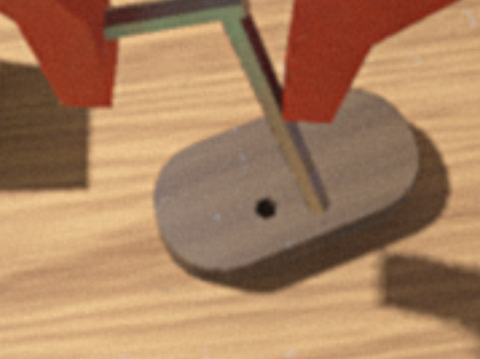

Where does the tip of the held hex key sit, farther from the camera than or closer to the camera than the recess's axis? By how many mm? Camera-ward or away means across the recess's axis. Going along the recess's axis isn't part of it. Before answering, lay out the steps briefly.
Tip at (319, 205), recess at (266, 208)
Gap along the axis ≈ 24.8 mm
Pushed straight in, it lands at (303, 250)
Its miss has a component of 32.1 px closer to the camera
Scale that way ≈ 4.94 px/mm
Offset = 32.1 / 4.94 = 6.5 mm
So: 6.5 mm closer

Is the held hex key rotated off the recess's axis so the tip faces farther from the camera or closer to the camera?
closer

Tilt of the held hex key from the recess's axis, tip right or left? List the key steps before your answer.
Tip at (319, 205)
30 mm back along its center line: (268, 90)
If it were straight, that would be at (346, 126)
The difference has a component of 85.4 px left
At about 7.65 px/mm, that's 85.4 / 7.65 = 11.2 mm
Its upper end leans asin(11.2 / 30) = 22° that way, so its tip points right
So: right

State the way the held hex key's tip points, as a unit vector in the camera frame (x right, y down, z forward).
[0.33, 0.47, 0.82]
